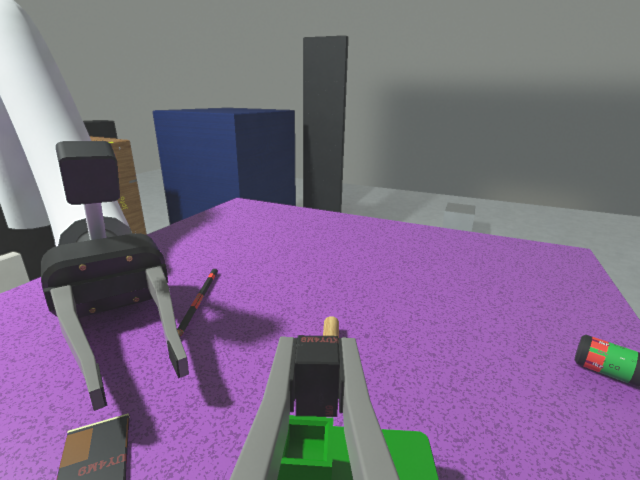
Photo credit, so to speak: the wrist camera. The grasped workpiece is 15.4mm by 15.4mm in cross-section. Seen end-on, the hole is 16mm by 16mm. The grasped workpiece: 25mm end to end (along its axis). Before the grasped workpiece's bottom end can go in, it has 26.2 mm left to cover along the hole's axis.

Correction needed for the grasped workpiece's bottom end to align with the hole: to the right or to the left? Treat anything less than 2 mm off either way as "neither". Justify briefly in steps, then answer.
Tip at [316, 401], hole at [305, 438]
Gap along the axis ≈ 26.2 mm
Pushed straight in, it lands at [315, 448]
Its miss has a component of 10.3 px to the right
Scale that way ≈ 2.37 px/mm
Offset = 10.3 / 2.37 = 4.3 mm
Answer: Left
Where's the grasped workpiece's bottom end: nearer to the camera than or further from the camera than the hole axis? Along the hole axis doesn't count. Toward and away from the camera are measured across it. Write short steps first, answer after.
Tip at [316, 401], hole at [305, 438]
Gap along the axis ≈ 26.2 mm
Pushed straight in, it lands at [315, 448]
Its miss has a component of 9.8 px nearer to the camera
Scale that way ≈ 2.16 px/mm
Offset = 9.8 / 2.16 = 4.5 mm
Answer: Nearer
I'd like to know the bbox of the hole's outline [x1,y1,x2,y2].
[284, 421, 325, 457]
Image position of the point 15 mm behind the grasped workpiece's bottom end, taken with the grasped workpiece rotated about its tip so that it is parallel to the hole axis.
[317, 370]
